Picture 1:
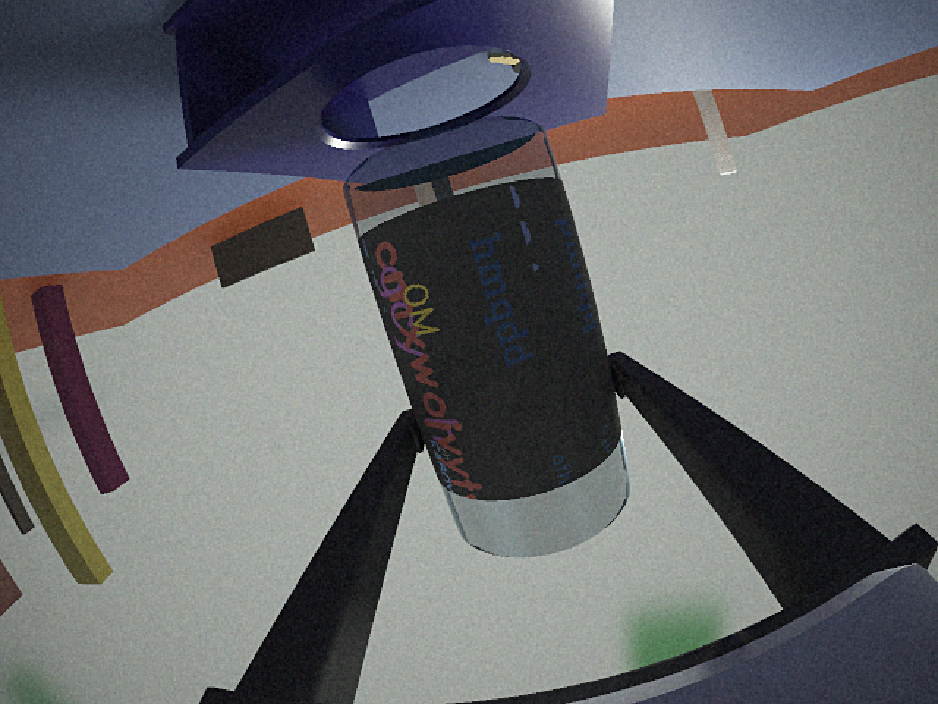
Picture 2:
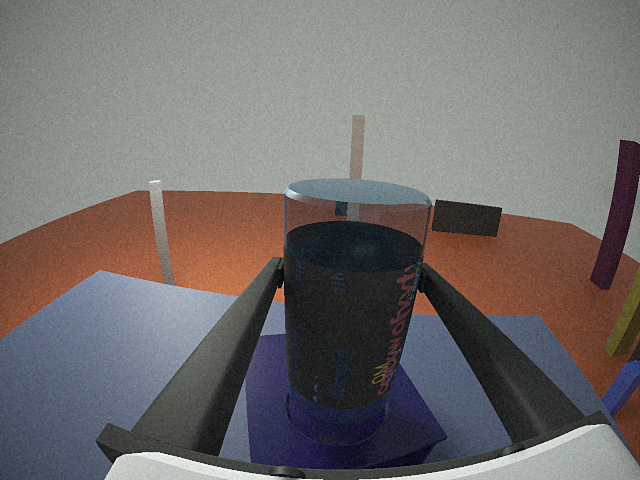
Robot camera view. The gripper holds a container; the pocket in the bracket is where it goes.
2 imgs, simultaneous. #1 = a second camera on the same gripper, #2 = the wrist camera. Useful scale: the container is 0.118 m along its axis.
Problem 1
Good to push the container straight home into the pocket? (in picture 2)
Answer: Yes. It's lined up and straight, so push it straight in.
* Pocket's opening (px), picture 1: (425, 105)
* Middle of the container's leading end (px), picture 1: (443, 157)
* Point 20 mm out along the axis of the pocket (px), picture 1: (443, 162)
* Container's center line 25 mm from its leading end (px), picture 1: (467, 234)
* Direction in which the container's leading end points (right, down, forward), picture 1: [-0.29, -0.94, -0.20]
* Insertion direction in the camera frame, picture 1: [-0.29, -0.94, -0.20]
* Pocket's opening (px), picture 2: (337, 403)
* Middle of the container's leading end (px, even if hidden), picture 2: (339, 385)
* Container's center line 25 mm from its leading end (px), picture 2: (342, 357)
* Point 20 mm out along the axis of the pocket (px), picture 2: (340, 384)
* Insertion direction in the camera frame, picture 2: [-0.04, 0.94, 0.35]
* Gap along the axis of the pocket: 18.5 mm
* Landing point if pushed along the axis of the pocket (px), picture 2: (336, 403)
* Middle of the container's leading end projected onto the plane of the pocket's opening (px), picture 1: (426, 104)
